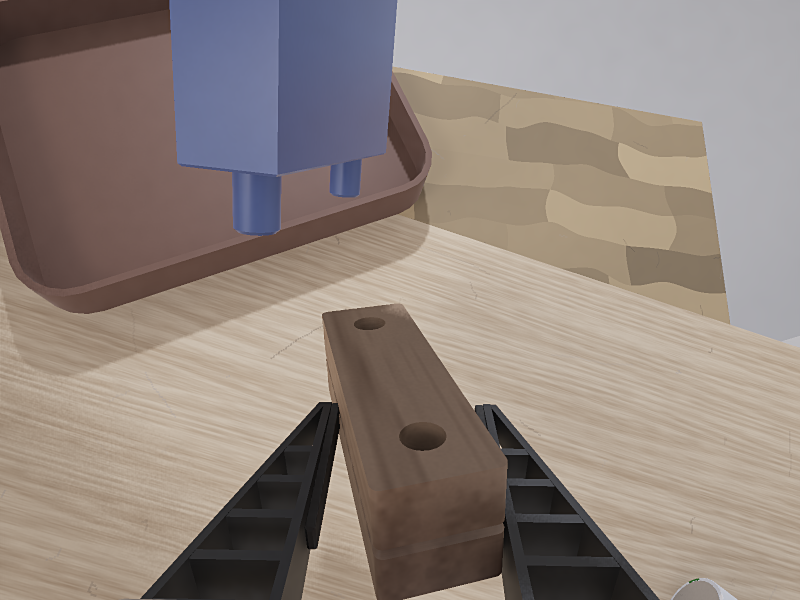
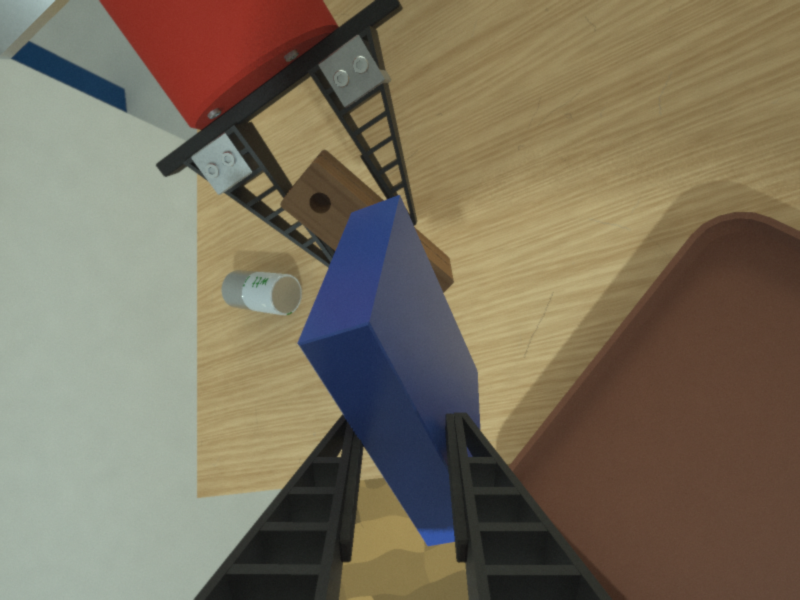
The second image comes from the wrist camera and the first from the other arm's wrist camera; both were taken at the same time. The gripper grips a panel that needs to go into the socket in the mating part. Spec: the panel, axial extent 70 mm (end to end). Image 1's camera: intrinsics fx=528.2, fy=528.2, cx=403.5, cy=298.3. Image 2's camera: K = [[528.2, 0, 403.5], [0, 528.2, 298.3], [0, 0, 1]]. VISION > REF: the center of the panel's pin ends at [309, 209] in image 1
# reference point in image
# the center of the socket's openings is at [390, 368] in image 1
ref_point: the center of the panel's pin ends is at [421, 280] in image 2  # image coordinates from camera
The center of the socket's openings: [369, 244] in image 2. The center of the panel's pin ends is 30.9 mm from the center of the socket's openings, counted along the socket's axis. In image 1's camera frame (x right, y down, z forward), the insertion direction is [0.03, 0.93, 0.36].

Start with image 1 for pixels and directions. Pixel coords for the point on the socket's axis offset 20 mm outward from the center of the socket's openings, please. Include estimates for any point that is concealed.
[386, 275]
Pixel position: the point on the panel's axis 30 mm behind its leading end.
[314, 46]
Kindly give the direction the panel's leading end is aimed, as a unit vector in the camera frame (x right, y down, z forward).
[-0.09, 0.94, 0.32]
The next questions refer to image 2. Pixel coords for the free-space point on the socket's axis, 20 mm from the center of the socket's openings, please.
[366, 266]
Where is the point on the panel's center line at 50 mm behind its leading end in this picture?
[410, 386]
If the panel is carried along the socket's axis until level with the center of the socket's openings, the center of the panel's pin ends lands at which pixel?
[420, 245]
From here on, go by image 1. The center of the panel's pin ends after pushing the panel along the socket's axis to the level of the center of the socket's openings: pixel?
[323, 347]
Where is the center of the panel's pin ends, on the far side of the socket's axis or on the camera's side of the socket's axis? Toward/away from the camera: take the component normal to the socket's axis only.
far side
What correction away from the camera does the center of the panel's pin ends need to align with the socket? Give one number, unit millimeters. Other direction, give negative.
-12
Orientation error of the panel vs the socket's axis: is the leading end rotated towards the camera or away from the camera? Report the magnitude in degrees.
towards, 2°
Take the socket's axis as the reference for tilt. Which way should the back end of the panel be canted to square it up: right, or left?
It should be canted left.
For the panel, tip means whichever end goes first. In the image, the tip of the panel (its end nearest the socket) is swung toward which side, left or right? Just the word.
left
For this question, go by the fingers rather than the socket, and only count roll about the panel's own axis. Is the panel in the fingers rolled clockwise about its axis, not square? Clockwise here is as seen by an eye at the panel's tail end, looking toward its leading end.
no
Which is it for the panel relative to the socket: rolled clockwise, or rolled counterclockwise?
clockwise
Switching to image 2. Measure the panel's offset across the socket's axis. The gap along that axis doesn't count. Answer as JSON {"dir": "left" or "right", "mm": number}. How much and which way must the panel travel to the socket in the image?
{"dir": "left", "mm": 19}
